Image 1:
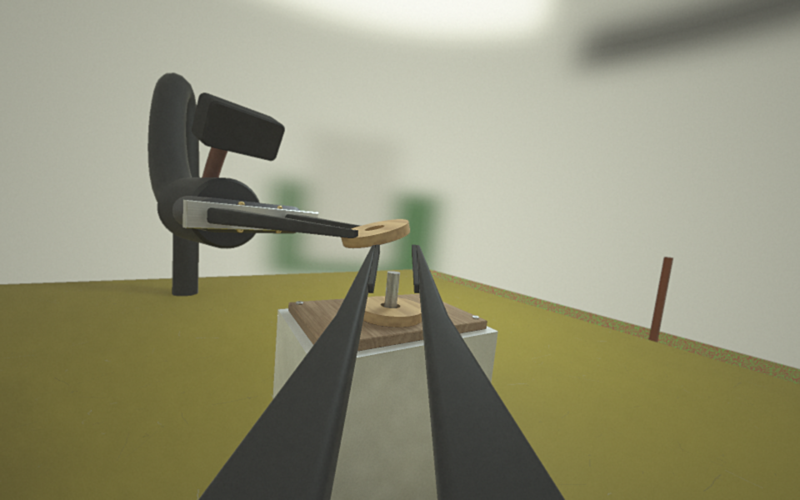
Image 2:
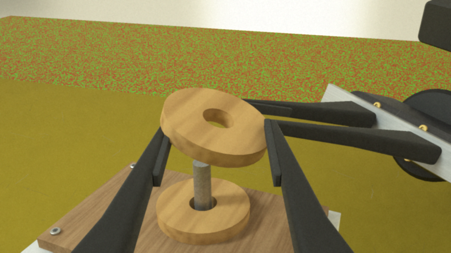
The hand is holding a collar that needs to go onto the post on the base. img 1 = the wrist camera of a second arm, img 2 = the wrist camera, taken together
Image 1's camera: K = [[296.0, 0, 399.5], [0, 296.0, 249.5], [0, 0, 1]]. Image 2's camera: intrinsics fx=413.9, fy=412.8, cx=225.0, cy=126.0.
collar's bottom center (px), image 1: (376, 237)
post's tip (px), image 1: (393, 272)
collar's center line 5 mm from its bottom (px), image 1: (375, 230)
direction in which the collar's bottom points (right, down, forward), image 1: [0.19, 0.95, 0.26]
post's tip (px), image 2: (201, 162)
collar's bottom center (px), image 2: (214, 131)
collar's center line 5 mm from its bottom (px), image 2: (217, 120)
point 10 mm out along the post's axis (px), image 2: (200, 141)
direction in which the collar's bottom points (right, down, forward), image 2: [-0.29, 0.79, 0.54]
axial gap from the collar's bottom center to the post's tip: 20.3 mm
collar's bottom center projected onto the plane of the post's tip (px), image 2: (215, 176)
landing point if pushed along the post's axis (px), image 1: (373, 270)
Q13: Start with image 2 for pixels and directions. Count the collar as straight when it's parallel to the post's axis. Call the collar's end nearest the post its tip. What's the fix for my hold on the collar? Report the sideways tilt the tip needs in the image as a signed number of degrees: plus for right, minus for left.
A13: 16.8°
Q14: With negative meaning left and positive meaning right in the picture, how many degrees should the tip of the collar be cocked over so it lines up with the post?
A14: 16.8°
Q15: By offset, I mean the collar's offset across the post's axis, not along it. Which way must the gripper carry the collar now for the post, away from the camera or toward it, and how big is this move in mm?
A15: Away from the camera, 11.3 mm.
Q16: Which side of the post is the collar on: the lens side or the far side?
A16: the lens side
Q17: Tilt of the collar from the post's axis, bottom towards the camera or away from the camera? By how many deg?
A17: away, 9.4 degrees
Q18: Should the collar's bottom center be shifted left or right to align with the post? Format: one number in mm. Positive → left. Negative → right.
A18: 5.4
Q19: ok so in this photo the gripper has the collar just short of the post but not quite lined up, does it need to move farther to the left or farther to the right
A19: farther to the left
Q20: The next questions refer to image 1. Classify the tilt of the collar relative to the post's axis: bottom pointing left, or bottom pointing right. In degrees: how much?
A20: right, 16.9 degrees
